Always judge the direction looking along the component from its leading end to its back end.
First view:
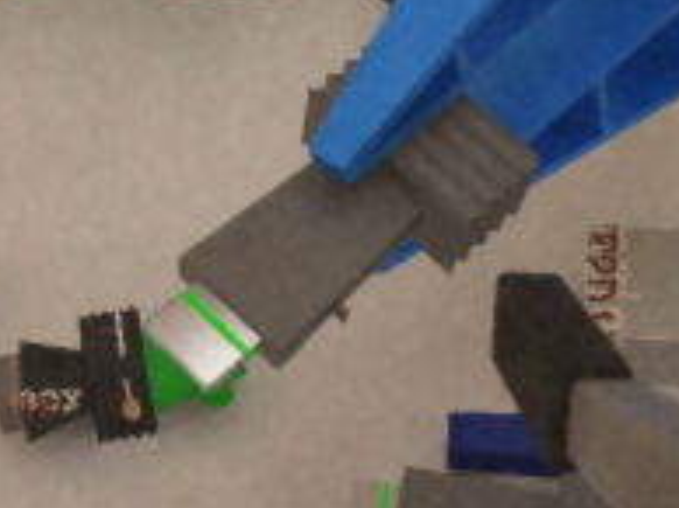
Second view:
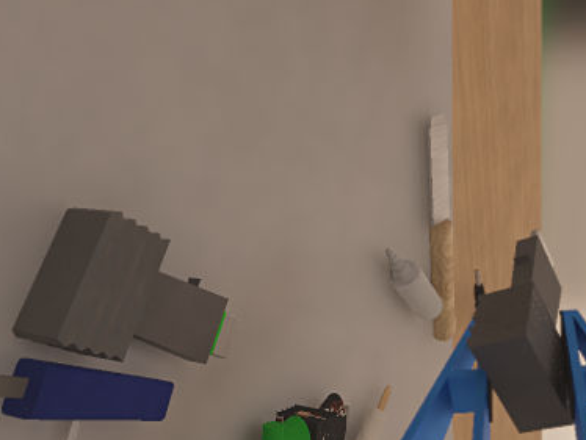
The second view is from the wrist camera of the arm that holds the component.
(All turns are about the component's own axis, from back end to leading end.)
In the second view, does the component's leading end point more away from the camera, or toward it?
away
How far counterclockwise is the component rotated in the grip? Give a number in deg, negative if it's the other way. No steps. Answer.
-19
